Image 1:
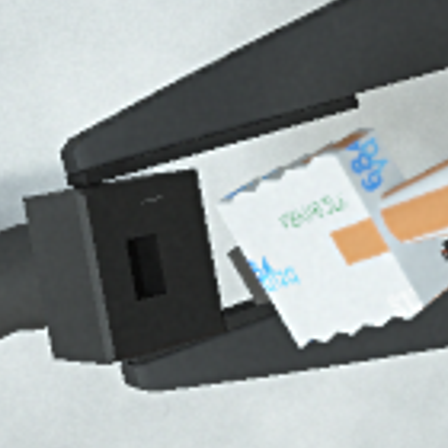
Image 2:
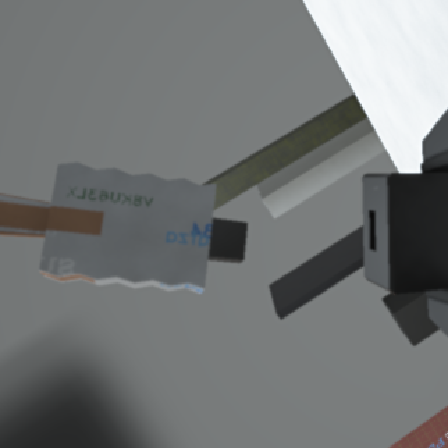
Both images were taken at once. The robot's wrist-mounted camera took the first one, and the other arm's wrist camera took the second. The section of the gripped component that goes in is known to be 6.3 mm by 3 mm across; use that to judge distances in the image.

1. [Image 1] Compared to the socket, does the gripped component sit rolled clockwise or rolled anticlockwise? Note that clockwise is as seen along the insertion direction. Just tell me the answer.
anticlockwise
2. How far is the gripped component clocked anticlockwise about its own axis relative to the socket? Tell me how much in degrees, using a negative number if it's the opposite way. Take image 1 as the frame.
+18
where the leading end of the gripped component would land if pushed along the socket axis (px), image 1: (155, 273)
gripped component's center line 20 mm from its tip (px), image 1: (356, 233)
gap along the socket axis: 22 mm
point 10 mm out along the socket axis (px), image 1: (187, 265)
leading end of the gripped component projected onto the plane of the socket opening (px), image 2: (374, 236)
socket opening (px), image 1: (146, 266)
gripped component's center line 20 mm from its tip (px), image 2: (105, 226)
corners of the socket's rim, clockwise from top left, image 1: (125, 239), (155, 232), (166, 293), (136, 301)
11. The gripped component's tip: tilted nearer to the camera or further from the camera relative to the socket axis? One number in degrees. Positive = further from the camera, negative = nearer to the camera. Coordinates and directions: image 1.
+1
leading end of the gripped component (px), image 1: (251, 272)
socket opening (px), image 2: (372, 230)
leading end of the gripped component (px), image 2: (244, 243)
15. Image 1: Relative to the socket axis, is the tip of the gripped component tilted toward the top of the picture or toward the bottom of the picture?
down
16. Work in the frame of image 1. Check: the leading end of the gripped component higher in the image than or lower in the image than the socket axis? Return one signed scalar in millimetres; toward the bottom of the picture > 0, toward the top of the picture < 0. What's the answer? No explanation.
+1
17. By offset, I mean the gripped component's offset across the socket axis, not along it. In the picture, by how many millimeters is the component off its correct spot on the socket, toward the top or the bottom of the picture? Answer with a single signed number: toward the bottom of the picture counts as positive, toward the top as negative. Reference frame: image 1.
+1 mm
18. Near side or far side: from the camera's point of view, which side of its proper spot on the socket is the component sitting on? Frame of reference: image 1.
Far side
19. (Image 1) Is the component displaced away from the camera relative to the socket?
Yes
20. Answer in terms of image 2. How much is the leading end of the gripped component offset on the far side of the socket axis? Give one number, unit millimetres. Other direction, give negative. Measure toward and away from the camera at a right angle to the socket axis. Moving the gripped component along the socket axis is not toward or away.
-1
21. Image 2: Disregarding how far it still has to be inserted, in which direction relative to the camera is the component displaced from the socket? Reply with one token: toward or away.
toward
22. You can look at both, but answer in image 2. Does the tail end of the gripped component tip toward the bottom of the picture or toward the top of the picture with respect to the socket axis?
up
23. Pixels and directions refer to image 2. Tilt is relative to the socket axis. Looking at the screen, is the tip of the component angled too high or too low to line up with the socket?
Too low
